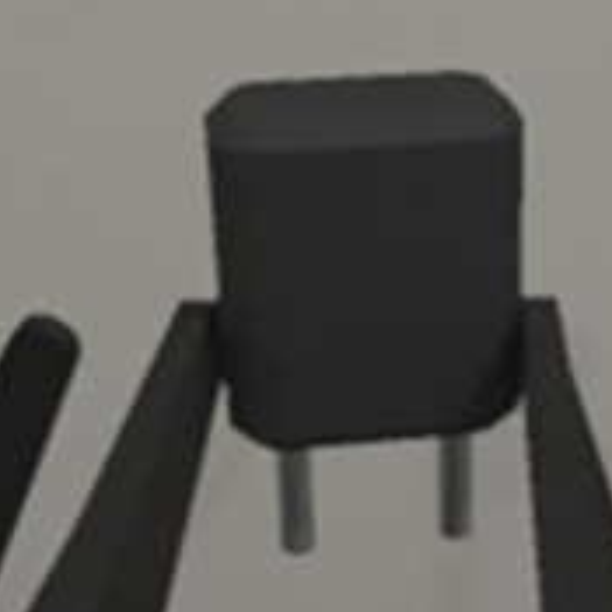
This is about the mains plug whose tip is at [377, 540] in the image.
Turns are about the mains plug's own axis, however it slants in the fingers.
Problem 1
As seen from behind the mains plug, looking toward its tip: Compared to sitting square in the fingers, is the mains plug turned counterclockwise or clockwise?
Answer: Counterclockwise
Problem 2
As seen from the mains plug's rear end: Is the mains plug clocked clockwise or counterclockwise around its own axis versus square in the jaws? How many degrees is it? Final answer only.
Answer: Counterclockwise, 9°
